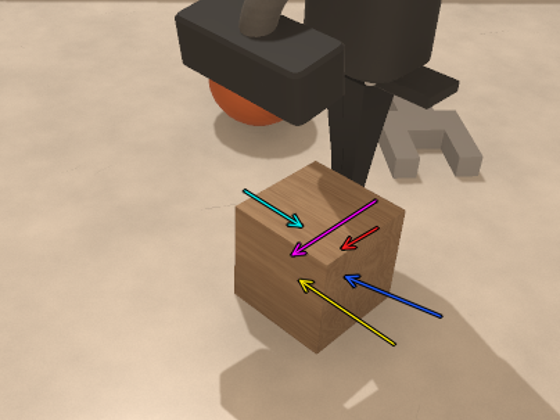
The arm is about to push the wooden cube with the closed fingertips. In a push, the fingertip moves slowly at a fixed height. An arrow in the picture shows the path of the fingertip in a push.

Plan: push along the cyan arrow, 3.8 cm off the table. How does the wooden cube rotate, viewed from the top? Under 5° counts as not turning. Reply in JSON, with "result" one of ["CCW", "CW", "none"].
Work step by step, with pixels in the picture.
The push goes from [244, 190] to [300, 225].
In the picture, it goes mostly right.
The center of mass is at [316, 253]. Projected to the push's height, it's at [317, 237].
The push's line passes through the center of mass.
Pushing right, through the center of mass, slides it with almost no turn.
Answer: {"result": "none"}
